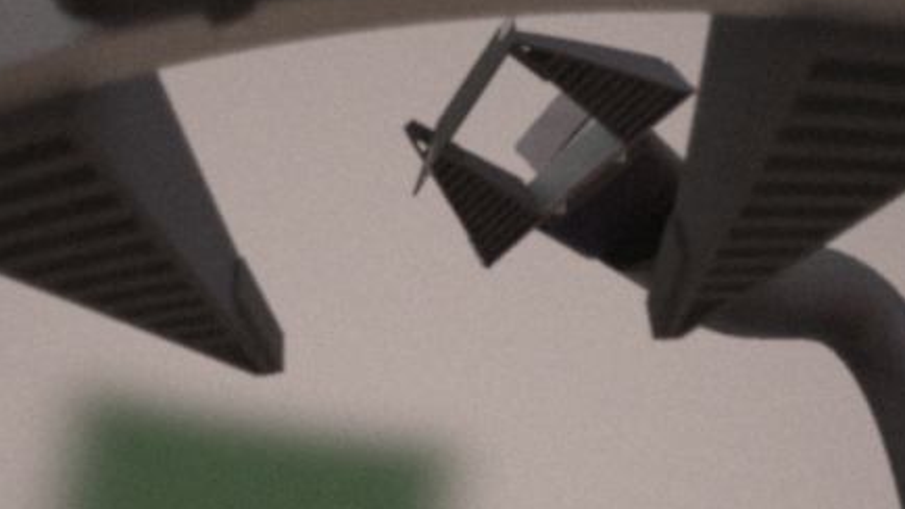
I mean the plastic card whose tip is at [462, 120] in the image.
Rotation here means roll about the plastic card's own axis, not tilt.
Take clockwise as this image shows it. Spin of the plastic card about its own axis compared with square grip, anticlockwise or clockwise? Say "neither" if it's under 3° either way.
anticlockwise
